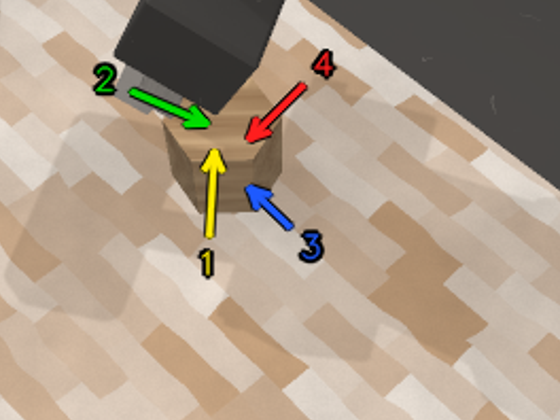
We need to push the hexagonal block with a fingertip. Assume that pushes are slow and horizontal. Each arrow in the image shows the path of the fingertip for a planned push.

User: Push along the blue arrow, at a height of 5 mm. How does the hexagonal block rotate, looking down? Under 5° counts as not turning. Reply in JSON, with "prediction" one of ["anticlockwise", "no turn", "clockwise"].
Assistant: {"prediction": "no turn"}
